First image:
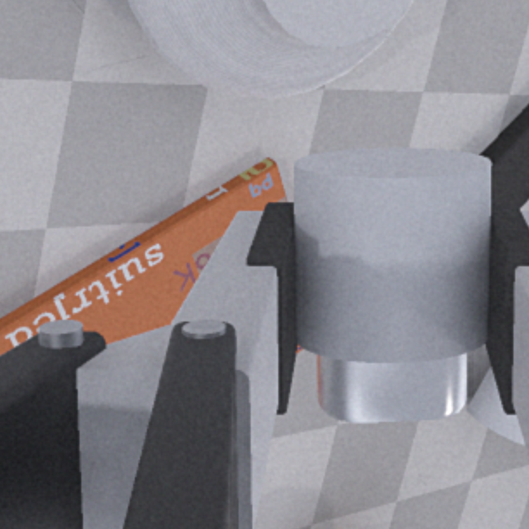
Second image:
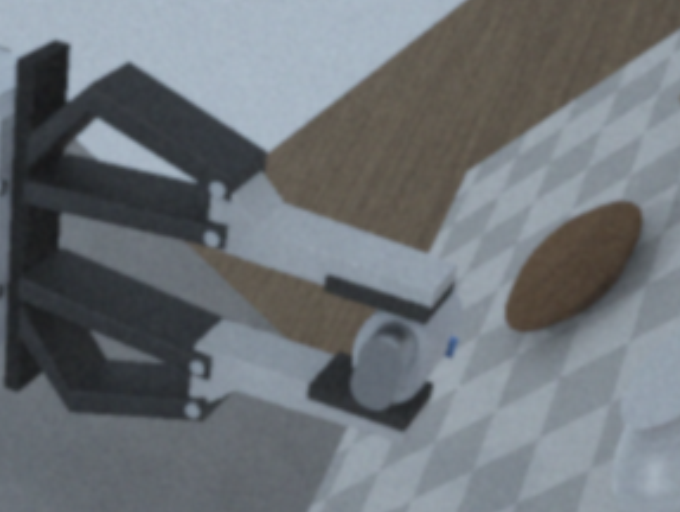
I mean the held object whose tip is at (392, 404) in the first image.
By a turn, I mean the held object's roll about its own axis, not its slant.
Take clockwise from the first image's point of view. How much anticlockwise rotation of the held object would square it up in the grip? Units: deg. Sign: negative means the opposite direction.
-5.3
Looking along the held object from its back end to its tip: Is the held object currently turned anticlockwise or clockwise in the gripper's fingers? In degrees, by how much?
5.3° anticlockwise
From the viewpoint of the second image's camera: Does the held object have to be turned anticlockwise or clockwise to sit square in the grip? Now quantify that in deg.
5.3° anticlockwise
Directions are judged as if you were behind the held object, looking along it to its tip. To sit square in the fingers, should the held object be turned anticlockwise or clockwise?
clockwise
